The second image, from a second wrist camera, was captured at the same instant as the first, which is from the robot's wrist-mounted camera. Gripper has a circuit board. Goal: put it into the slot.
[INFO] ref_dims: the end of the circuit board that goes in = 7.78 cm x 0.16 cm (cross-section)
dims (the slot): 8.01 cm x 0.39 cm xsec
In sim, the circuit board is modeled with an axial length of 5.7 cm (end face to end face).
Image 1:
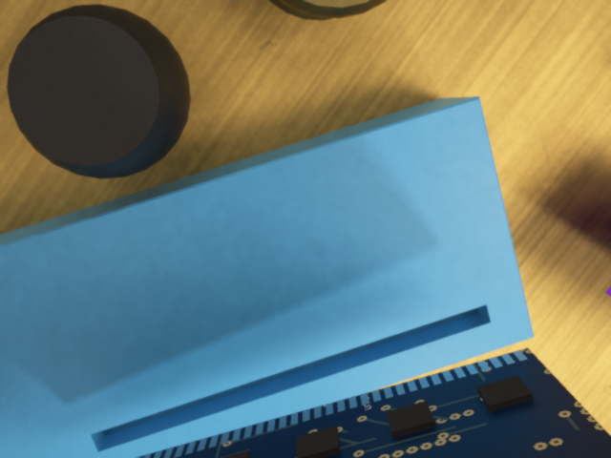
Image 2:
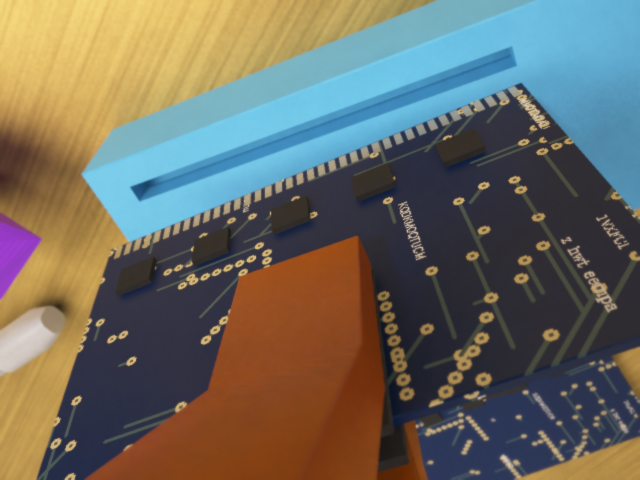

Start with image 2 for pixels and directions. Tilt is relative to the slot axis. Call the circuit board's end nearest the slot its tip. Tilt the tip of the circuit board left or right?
Right
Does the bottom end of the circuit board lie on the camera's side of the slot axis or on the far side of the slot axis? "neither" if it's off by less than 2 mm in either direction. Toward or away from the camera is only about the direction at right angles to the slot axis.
neither
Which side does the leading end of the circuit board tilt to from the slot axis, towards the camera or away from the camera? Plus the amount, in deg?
0.9 deg away
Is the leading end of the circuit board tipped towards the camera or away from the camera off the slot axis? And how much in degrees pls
0.9 deg away
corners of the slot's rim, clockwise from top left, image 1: [90, 434], [486, 304], [490, 322], [98, 452]
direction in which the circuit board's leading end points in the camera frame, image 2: [-0.07, -0.57, 0.82]
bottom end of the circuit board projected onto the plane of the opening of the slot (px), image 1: [293, 374]
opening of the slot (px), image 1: [294, 377]
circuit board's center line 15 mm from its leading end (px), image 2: [311, 221]
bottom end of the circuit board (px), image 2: [306, 174]
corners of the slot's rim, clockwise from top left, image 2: [129, 186], [512, 46], [517, 65], [139, 201]
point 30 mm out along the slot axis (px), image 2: [298, 214]
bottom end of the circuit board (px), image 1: [302, 414]
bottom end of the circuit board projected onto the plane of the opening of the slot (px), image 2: [310, 133]
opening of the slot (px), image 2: [309, 130]
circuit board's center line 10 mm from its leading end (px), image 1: [301, 446]
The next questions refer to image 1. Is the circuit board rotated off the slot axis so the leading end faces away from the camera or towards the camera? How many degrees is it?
1.9 deg away
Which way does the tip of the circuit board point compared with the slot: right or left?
Right
